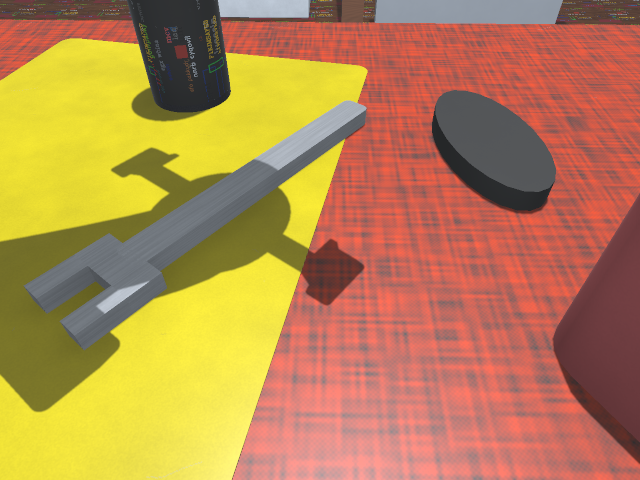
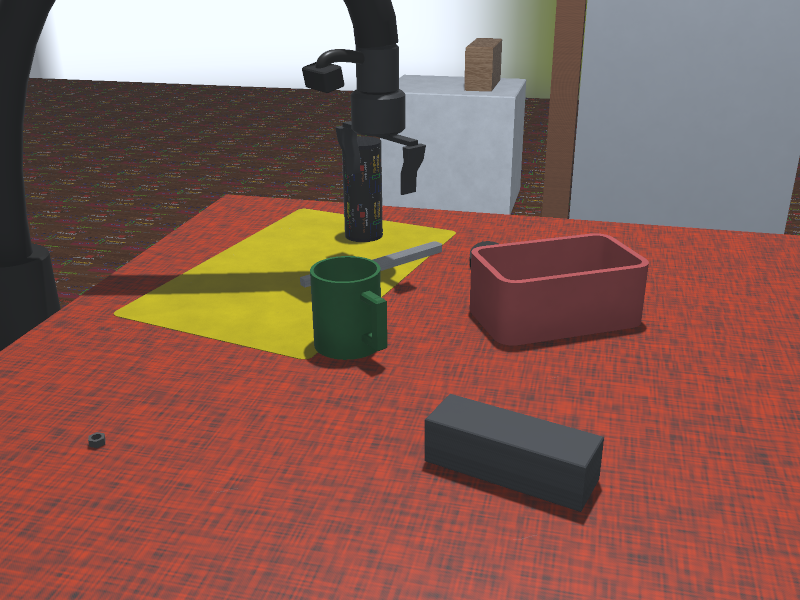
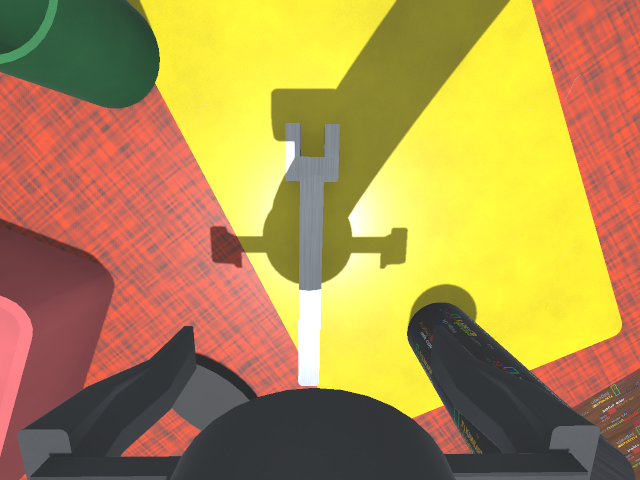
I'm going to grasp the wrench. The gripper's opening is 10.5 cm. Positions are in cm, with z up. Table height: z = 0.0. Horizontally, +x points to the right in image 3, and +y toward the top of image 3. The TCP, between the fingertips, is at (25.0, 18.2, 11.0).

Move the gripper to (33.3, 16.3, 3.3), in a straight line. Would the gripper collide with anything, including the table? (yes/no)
yes
